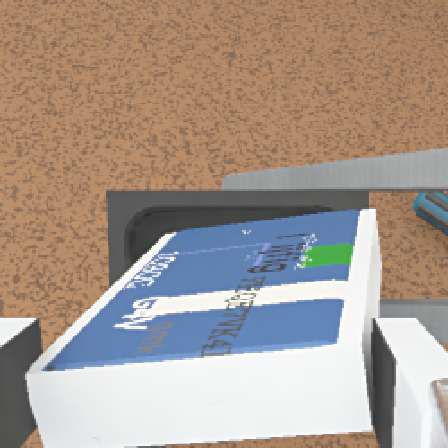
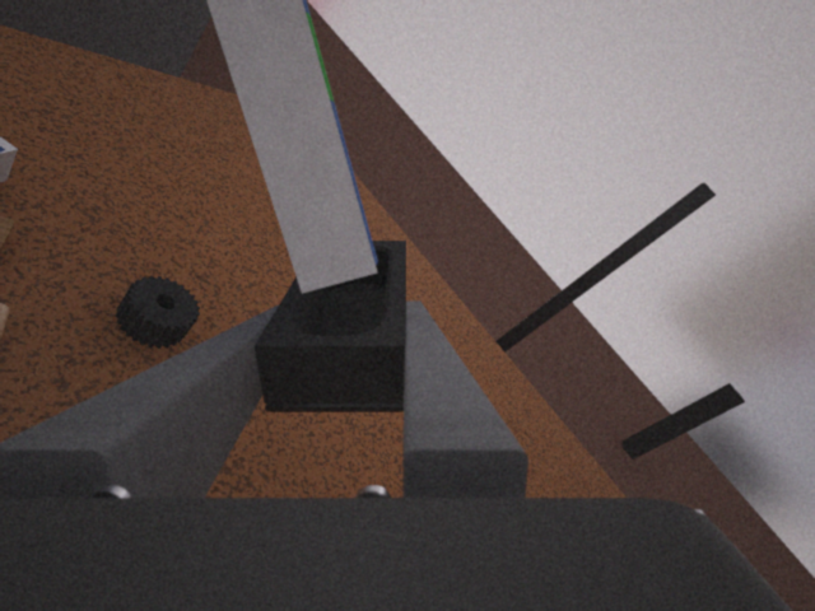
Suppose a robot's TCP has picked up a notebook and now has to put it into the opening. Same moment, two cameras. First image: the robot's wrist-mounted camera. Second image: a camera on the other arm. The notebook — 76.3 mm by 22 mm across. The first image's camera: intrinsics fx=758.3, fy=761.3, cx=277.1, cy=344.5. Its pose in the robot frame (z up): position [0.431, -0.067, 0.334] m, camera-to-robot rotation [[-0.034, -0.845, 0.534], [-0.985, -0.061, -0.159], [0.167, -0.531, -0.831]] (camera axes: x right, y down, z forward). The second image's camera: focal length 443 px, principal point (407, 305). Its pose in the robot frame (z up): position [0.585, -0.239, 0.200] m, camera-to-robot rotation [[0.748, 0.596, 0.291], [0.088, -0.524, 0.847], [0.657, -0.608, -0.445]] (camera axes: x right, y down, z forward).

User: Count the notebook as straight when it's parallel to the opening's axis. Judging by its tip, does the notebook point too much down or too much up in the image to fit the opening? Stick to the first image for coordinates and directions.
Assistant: up
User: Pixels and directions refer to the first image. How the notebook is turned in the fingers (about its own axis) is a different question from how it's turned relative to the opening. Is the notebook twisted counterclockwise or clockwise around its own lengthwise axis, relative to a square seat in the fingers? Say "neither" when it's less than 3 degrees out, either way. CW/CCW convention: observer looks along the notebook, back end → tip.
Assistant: counterclockwise
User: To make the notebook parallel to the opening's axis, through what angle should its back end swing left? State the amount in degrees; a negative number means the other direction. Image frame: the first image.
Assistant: -11
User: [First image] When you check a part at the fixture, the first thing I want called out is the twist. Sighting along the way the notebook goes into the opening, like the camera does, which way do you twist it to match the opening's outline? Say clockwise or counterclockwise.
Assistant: clockwise
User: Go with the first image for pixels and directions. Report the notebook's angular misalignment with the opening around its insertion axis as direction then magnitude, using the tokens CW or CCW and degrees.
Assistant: CCW 8
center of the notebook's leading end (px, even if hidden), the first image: (270, 249)
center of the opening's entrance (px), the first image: (239, 247)
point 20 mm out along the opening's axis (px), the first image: (238, 249)
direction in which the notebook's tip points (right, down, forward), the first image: [0.14, -0.40, 0.91]
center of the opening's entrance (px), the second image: (349, 279)
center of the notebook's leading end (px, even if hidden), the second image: (343, 263)
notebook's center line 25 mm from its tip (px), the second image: (321, 189)
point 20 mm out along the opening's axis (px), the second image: (346, 227)
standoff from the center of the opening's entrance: 10.7 mm
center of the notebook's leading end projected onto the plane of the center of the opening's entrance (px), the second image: (345, 292)
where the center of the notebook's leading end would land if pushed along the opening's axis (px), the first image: (269, 248)
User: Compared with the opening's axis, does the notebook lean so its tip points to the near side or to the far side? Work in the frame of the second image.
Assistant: near side
